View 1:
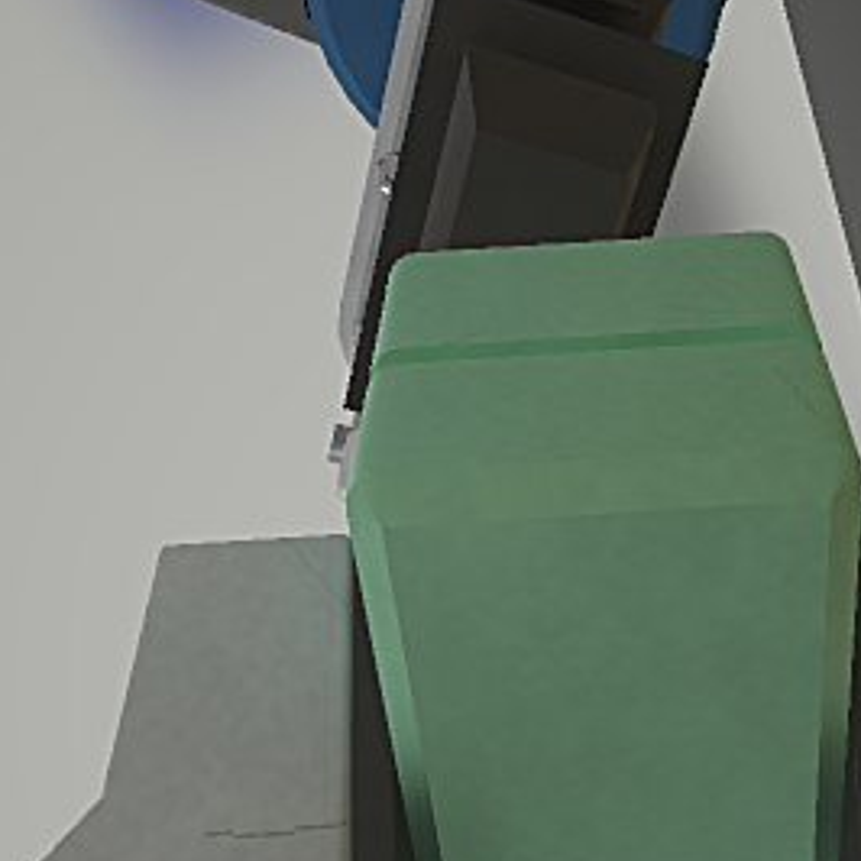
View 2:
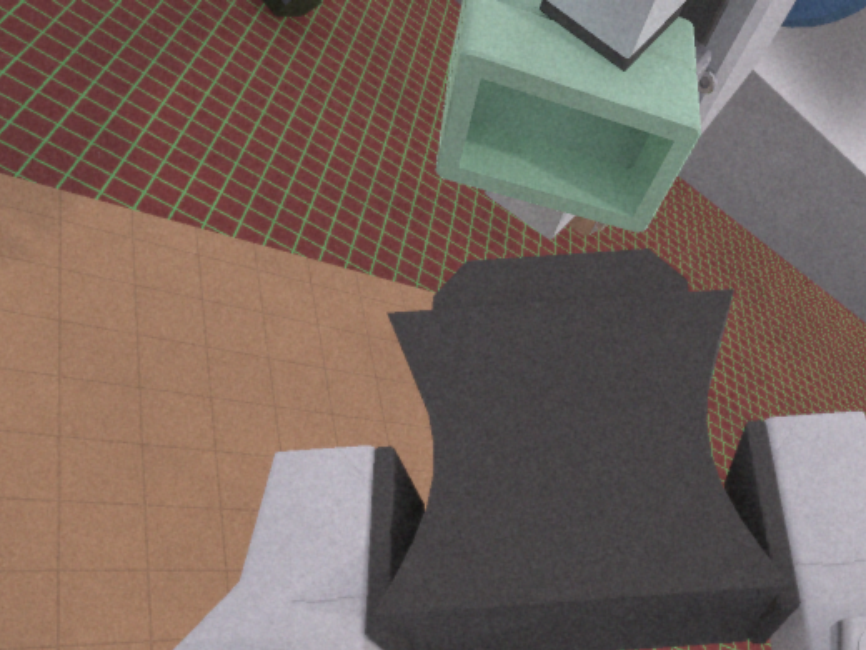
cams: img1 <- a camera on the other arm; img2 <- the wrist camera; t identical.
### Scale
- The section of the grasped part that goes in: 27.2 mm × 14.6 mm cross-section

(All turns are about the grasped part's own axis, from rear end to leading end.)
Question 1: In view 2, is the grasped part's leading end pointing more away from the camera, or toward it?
Away
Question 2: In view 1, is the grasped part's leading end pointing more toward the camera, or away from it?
Toward
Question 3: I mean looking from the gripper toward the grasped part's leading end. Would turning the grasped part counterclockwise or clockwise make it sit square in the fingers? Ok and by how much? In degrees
0°
